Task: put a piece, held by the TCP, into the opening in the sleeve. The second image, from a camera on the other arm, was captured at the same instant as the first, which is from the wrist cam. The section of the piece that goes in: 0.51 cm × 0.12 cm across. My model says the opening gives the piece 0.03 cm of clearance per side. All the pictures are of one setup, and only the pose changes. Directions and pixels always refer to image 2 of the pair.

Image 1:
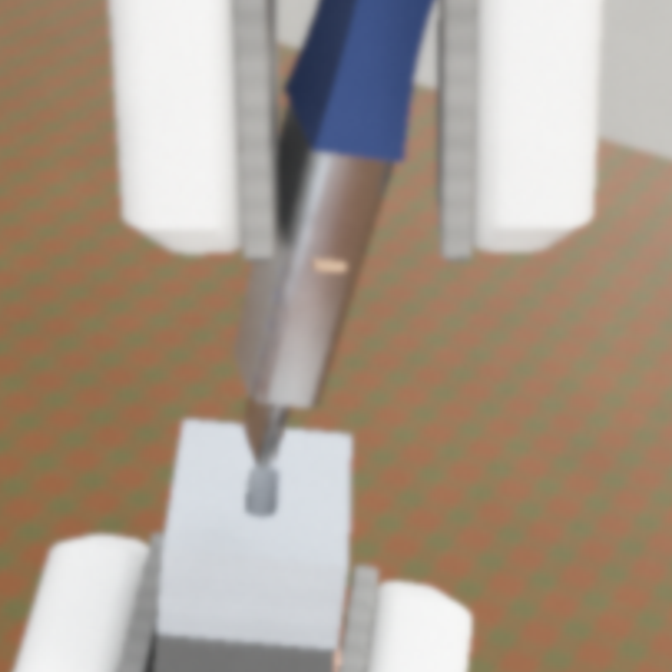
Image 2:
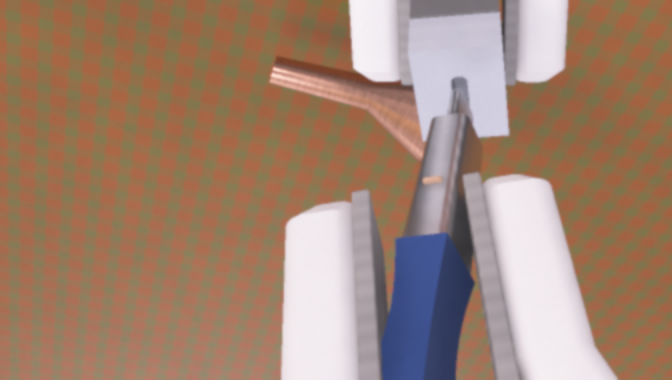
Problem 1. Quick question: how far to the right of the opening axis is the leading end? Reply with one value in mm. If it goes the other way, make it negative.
0.2

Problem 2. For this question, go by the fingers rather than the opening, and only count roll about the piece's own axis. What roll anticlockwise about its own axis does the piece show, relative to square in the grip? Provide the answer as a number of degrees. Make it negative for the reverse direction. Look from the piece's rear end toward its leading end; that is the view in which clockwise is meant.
14

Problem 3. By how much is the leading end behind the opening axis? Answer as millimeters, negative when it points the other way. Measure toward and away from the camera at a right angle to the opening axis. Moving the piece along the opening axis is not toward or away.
-4.0
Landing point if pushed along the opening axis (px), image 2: (461, 69)

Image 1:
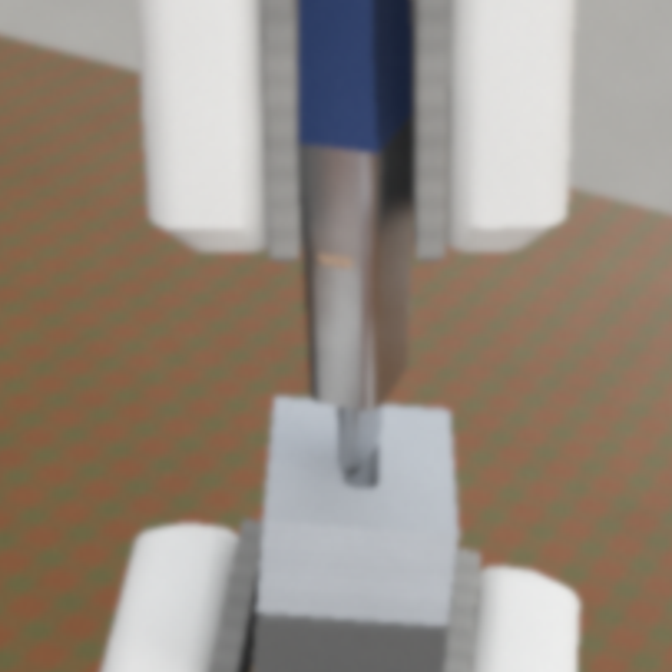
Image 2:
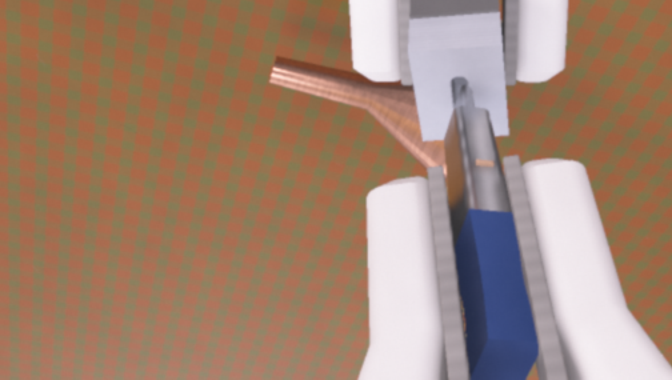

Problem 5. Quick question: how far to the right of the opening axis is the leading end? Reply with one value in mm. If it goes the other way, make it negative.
0.1

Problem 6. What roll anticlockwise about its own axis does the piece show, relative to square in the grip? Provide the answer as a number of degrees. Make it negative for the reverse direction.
-19

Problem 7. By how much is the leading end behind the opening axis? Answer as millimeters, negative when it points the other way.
0.2
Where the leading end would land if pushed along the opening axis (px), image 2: (461, 96)

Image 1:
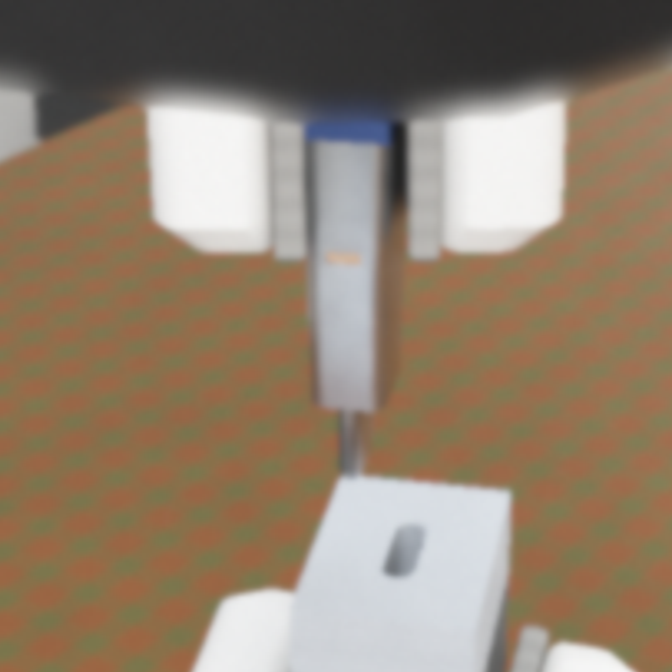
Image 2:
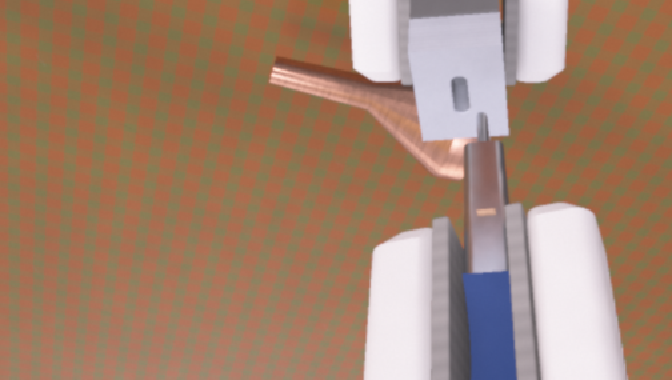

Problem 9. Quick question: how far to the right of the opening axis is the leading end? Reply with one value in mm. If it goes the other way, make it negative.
2.3

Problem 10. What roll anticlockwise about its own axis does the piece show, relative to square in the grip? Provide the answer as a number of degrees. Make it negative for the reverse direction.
-11

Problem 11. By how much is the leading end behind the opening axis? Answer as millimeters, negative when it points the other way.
-1.6
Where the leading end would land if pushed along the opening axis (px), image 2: (480, 84)

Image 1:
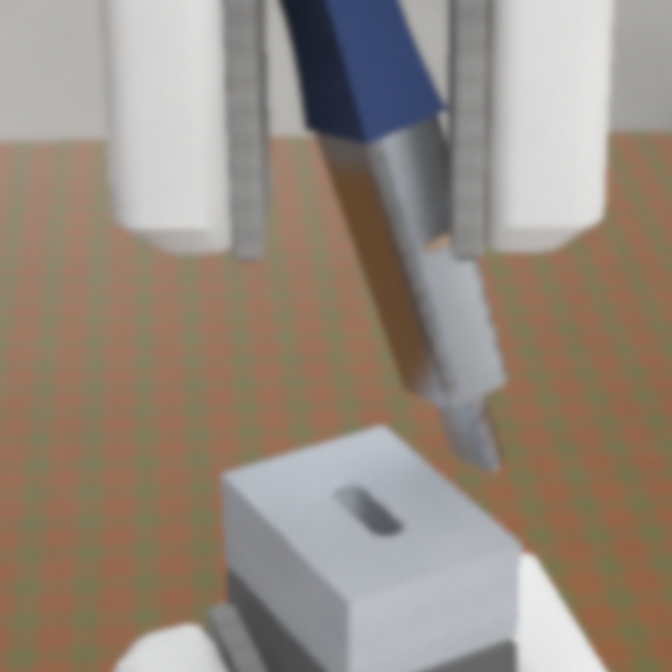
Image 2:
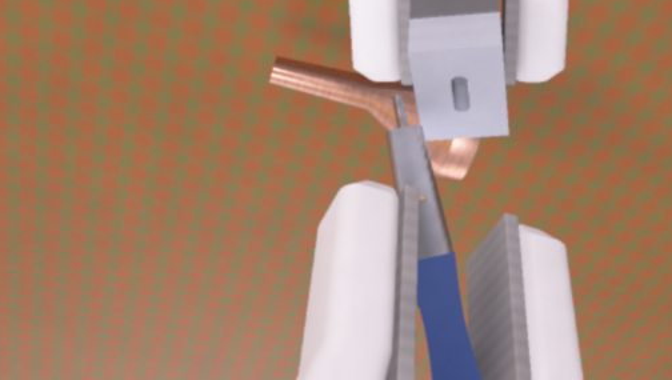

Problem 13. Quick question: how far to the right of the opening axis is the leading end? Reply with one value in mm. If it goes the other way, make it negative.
-7.1

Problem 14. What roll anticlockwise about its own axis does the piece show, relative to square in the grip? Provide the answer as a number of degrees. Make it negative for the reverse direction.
28

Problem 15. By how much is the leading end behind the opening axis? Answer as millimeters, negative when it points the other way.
1.0
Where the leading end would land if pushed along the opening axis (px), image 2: (398, 100)

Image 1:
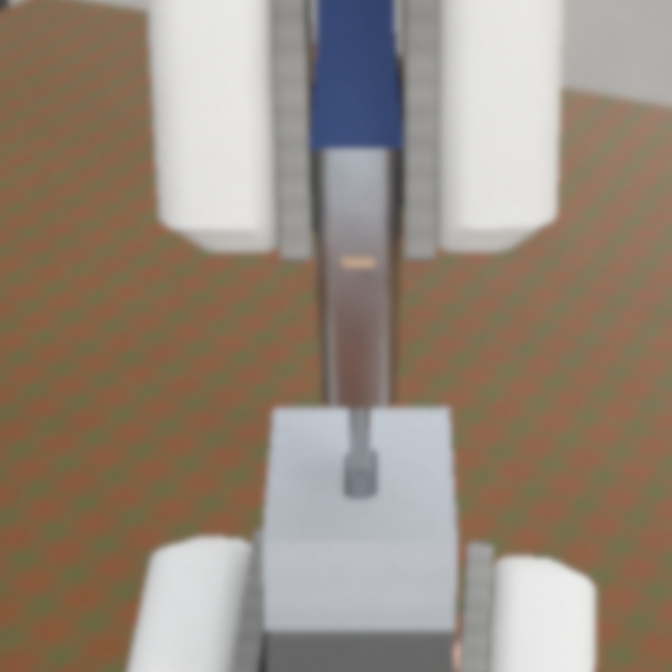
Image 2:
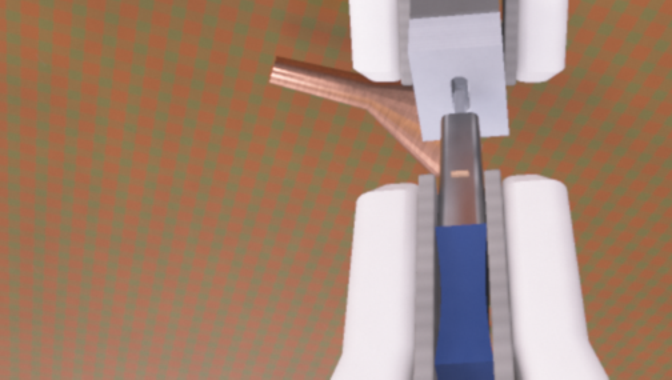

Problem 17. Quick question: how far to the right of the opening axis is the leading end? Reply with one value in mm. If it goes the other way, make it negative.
0.0

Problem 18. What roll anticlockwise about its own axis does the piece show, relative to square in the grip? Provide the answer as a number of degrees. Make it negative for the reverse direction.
0

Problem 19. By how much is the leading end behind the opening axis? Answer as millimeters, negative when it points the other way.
0.0
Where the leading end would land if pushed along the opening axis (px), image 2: (460, 95)

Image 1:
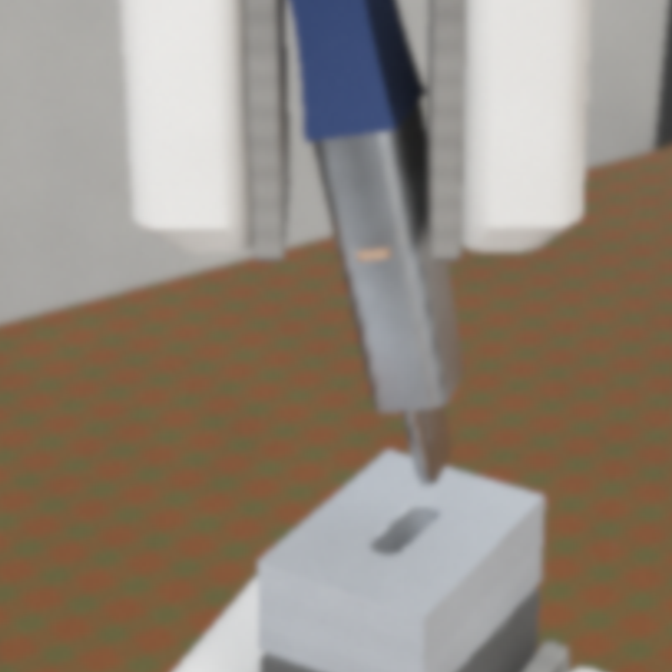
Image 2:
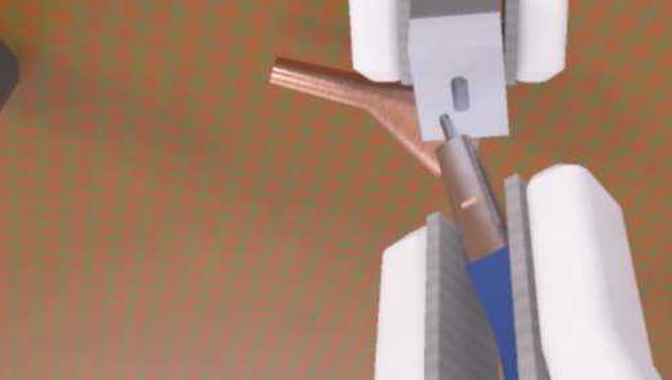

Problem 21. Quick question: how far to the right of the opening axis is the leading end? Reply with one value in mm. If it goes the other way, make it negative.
-1.3

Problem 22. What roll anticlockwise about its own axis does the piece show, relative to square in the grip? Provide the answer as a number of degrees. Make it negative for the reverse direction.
-14

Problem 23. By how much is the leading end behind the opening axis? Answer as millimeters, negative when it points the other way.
1.0
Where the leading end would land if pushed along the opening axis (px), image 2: (449, 101)
